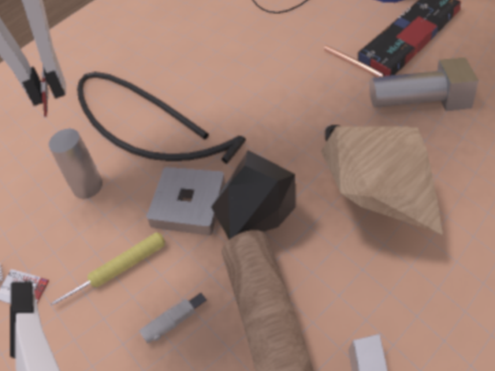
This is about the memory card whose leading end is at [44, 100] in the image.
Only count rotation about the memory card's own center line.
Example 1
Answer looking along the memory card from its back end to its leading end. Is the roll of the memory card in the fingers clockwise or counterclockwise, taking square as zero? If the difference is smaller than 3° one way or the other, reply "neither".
counterclockwise
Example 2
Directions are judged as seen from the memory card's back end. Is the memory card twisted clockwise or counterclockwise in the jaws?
counterclockwise
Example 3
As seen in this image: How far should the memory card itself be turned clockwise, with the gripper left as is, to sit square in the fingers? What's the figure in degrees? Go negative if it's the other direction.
-19
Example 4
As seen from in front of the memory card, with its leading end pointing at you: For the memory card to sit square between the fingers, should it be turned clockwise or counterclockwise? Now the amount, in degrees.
counterclockwise, 19°
